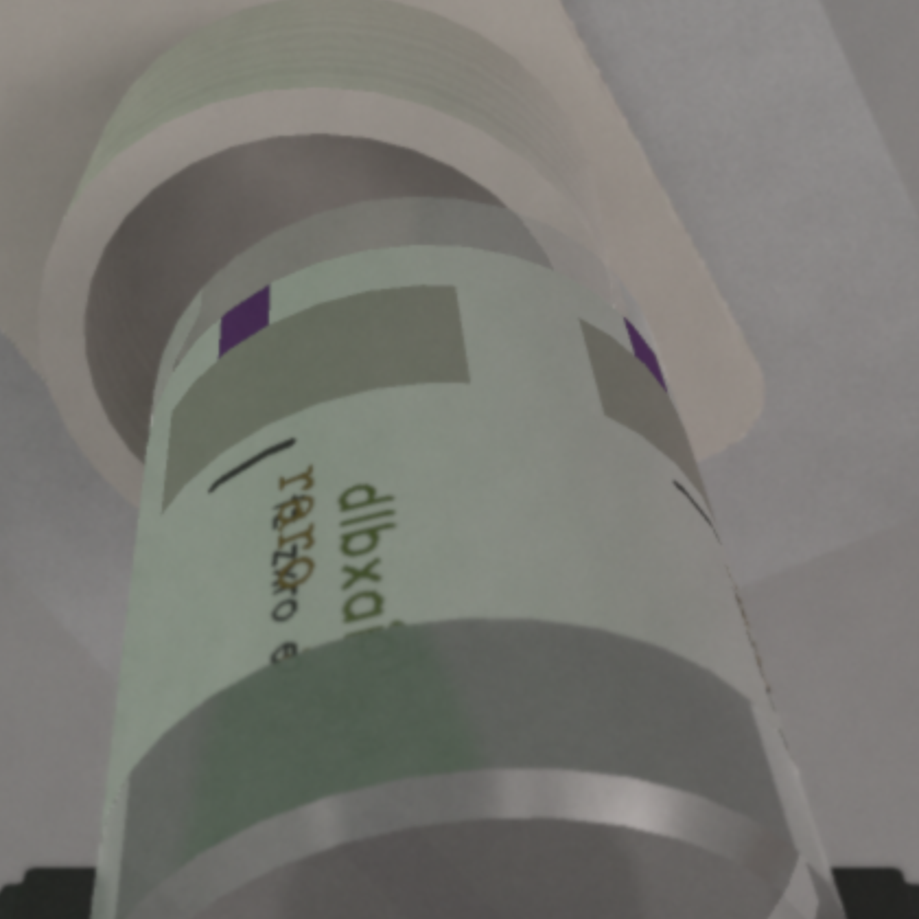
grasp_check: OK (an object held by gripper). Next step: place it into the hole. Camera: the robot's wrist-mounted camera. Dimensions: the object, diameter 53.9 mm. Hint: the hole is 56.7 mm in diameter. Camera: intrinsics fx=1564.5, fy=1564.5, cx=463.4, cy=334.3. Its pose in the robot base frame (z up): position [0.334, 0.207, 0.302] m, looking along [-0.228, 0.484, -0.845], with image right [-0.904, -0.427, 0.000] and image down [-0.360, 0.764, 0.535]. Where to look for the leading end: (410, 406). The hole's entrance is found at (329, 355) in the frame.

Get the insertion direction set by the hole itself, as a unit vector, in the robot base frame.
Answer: [0.00, 0.00, -1.00]

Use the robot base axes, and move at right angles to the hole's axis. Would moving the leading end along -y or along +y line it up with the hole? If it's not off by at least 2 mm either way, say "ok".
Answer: +y

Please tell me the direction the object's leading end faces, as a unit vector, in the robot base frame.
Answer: [0.10, 0.00, -0.99]

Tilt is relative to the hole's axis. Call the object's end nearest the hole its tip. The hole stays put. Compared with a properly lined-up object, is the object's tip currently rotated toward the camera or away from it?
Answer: The tip is rotated 2° toward the camera.

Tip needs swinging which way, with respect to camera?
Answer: Away from the camera.

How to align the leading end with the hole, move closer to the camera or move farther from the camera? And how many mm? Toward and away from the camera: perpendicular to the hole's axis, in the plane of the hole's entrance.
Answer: Farther, 4.2 mm

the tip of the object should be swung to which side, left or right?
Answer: right

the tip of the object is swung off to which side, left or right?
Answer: left

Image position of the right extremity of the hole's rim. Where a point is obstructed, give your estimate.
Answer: (570, 377)

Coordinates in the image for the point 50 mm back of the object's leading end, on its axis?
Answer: (448, 780)

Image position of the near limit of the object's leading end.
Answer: (433, 205)

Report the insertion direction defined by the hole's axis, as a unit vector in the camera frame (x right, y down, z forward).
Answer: [0.00, -0.54, 0.84]

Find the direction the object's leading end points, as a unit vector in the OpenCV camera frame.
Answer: [-0.09, -0.57, 0.82]

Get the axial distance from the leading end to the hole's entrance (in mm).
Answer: 14.7 mm

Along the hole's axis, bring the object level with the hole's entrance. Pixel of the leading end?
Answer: (414, 333)

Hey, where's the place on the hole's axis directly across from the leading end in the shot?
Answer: (319, 430)
